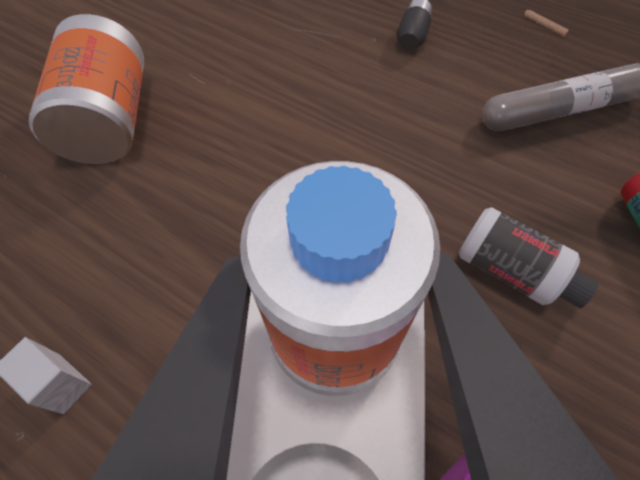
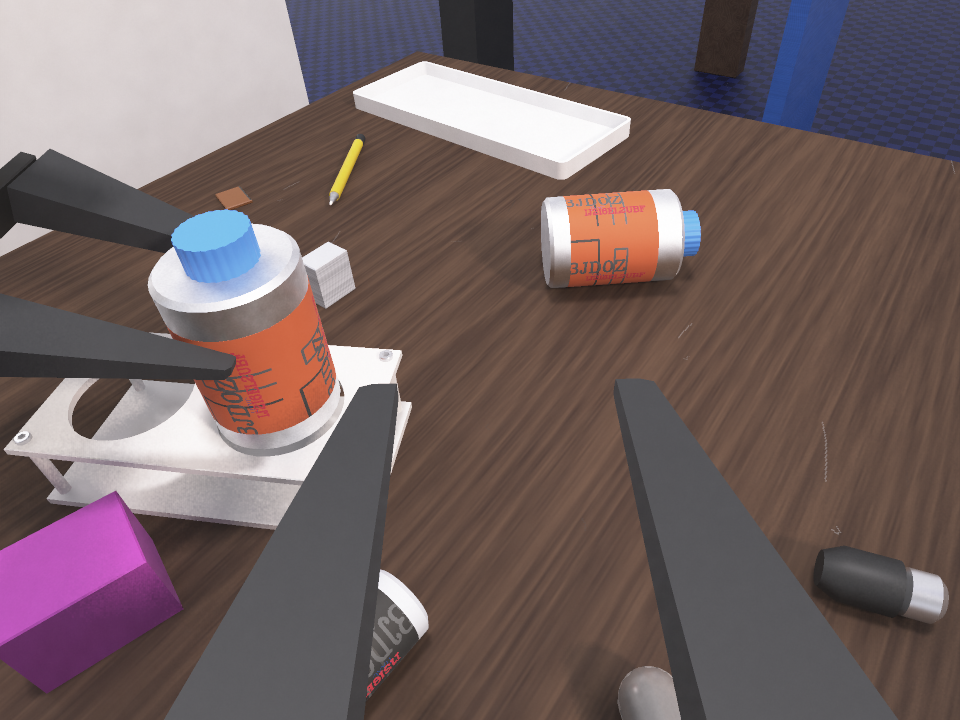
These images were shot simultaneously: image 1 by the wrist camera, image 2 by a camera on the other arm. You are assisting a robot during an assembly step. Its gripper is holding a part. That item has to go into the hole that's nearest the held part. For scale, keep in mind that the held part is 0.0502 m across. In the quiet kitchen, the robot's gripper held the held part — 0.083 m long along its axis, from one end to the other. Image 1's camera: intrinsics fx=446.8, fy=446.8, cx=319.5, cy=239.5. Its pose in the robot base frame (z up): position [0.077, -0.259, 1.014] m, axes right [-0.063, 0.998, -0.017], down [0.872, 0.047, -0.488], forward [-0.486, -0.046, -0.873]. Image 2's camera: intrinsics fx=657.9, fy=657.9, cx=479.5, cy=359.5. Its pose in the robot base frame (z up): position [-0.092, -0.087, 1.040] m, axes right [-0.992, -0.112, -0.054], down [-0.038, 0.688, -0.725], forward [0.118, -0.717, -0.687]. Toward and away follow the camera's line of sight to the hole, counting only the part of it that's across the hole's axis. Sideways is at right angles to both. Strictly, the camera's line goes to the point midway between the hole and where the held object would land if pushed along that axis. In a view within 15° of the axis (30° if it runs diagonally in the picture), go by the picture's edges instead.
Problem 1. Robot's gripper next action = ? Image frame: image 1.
It's lined up and straight, so guide it straight in.
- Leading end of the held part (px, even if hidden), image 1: [335, 325]
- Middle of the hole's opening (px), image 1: [335, 327]
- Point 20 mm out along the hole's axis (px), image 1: [335, 309]
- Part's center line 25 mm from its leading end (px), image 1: [336, 302]
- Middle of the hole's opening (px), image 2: [281, 406]
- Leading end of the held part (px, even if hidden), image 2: [280, 404]
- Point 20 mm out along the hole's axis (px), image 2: [268, 371]
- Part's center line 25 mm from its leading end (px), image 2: [262, 360]
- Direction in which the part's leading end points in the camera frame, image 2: [0.06, 0.72, 0.69]
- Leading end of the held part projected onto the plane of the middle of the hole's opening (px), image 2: [281, 406]
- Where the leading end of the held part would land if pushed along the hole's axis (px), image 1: [335, 327]
